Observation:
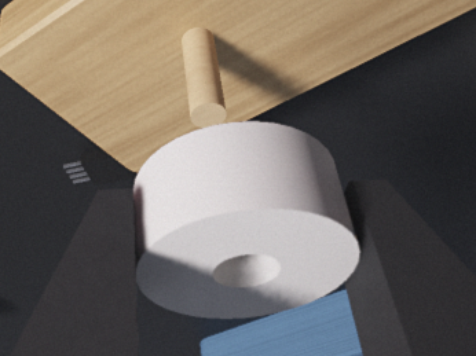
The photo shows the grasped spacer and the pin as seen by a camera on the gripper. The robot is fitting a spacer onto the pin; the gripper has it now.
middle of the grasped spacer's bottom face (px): [233, 188]
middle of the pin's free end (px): [208, 115]
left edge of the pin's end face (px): [190, 118]
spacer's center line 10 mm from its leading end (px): [242, 244]
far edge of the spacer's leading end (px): [240, 239]
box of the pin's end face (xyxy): [190, 103, 226, 128]
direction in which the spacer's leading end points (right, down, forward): [-0.05, -0.78, 0.62]
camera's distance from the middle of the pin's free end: 11.0 cm
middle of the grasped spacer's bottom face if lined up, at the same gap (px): [221, 208]
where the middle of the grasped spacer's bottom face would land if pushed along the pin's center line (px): [218, 94]
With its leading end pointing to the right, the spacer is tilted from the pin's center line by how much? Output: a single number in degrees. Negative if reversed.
0
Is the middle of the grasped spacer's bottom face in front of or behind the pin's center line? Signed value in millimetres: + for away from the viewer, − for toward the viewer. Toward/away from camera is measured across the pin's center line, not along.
-4.9
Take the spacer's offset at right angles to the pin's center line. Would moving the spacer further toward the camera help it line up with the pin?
No
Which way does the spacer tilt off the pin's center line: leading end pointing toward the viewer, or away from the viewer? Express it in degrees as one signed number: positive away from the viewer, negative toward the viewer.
0
